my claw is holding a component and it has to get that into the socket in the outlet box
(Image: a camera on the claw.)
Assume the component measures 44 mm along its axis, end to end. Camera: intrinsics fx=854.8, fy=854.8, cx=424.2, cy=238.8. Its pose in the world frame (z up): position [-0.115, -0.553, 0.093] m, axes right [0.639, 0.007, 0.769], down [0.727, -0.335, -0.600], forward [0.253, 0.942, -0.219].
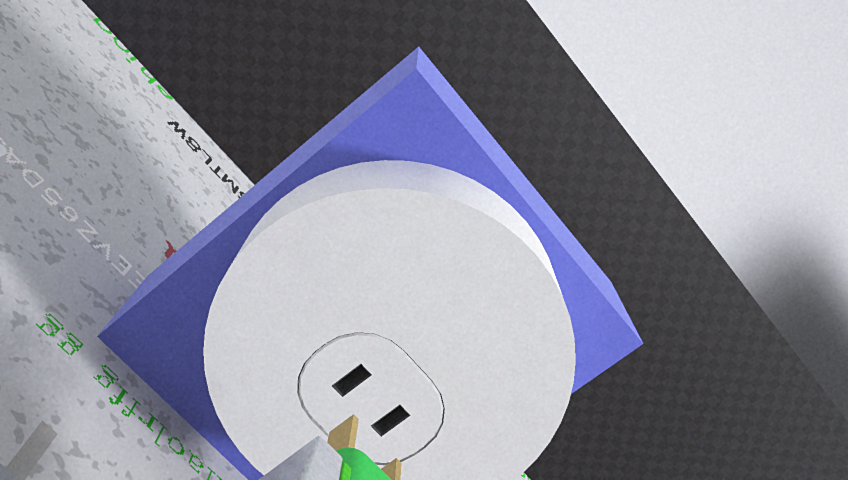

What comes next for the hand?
It's lined up and straight, so guide it straight in.

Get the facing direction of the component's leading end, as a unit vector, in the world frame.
[0.00, 1.00, 0.00]

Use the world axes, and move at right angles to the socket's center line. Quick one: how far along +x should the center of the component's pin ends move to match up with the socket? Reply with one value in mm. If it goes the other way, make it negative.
-0.2

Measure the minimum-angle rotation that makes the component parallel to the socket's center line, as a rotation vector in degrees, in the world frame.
[0, 0, 0]
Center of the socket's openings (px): [371, 400]
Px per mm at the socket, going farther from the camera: 4.1
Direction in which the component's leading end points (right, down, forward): [0.01, -0.33, 0.94]
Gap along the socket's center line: 17.1 mm
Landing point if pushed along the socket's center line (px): [371, 401]
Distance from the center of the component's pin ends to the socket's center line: 0.2 mm
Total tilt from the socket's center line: 0 degrees
